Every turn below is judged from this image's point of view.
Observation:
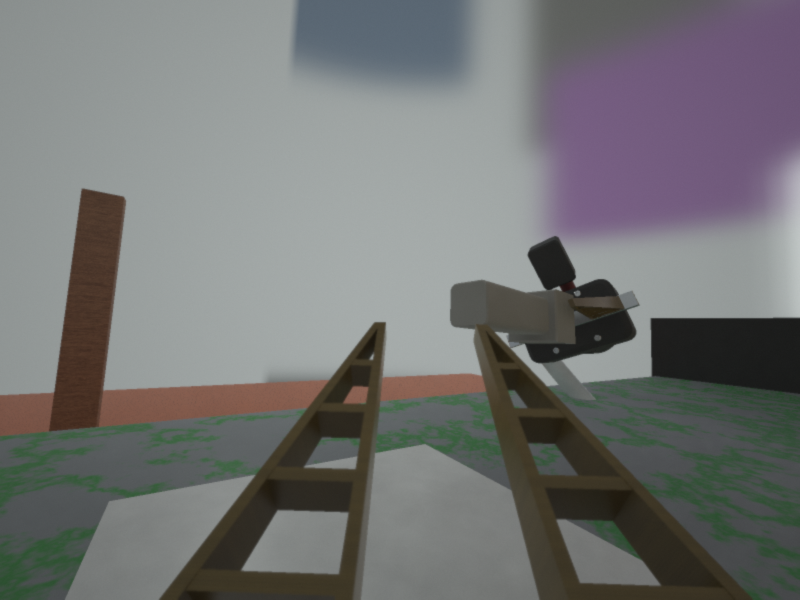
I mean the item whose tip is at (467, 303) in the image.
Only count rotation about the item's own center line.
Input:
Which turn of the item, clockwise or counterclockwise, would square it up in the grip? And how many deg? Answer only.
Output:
19° counterclockwise
